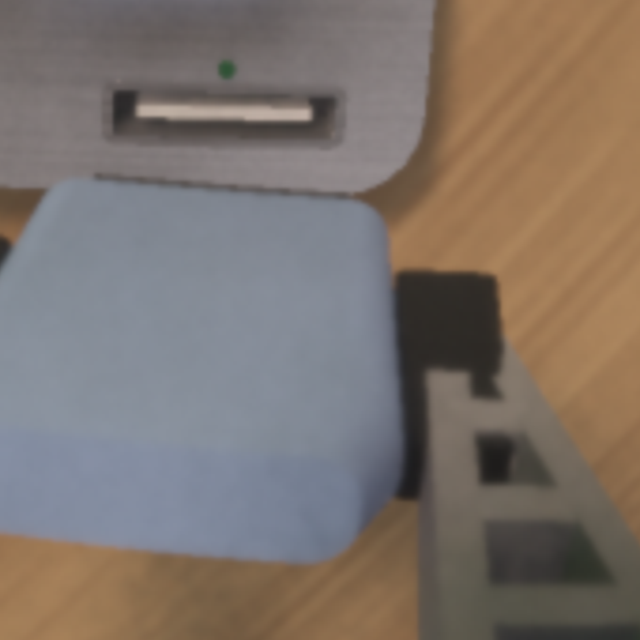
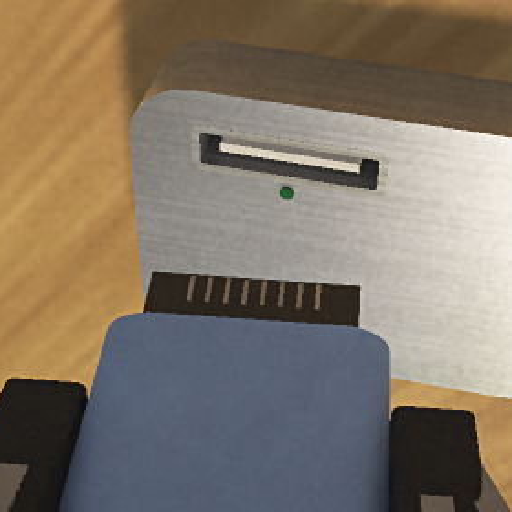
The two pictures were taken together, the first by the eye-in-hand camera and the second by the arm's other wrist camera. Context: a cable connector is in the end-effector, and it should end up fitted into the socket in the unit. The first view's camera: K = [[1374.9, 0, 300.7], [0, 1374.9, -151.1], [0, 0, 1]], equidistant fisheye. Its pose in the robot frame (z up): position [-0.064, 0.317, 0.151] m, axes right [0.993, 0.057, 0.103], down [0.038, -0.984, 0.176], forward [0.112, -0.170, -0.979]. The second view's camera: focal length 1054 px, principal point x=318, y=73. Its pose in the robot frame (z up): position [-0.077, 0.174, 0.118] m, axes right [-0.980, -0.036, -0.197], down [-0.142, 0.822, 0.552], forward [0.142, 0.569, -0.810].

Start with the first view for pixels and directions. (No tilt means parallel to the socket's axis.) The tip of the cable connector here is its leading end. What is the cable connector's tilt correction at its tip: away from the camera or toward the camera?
The tip needs 4° toward the camera.
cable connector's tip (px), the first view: x=220, y=206

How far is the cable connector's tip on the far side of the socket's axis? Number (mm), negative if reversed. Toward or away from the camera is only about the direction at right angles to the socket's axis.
-0.3
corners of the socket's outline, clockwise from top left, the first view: x=113, y=90, x=336, y=95, x=333, y=139, x=112, y=134
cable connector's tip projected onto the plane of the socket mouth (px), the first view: x=209, y=115
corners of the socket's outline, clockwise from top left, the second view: x=199, y=132, x=379, y=160, x=376, y=190, x=200, y=162
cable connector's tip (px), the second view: x=256, y=290
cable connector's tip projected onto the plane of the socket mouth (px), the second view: x=299, y=163

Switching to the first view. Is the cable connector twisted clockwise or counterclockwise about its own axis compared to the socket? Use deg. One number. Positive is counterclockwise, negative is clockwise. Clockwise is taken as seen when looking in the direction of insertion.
0
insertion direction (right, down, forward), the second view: [0.20, -0.55, 0.81]
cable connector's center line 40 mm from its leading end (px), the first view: x=165, y=426
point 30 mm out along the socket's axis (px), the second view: x=227, y=331
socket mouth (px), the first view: x=224, y=115
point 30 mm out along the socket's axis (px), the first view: x=242, y=238
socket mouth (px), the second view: x=287, y=161
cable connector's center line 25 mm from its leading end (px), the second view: x=228, y=493

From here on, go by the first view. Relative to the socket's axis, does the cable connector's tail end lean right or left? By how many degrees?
left, 7°
